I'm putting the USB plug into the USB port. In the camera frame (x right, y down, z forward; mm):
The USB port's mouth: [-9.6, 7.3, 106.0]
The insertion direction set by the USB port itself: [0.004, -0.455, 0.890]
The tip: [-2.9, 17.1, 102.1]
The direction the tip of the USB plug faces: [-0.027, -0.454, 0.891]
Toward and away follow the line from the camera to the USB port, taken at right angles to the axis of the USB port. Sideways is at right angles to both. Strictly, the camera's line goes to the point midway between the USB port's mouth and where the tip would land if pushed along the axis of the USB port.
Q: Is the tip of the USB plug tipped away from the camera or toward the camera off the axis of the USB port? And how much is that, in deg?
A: 0°

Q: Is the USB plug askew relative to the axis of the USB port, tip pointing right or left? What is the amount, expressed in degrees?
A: left, 2°

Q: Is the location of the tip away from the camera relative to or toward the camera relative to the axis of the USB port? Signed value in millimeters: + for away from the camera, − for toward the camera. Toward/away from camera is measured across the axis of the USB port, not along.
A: 6.2

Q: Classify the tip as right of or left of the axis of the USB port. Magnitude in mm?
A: right, 7.5 mm
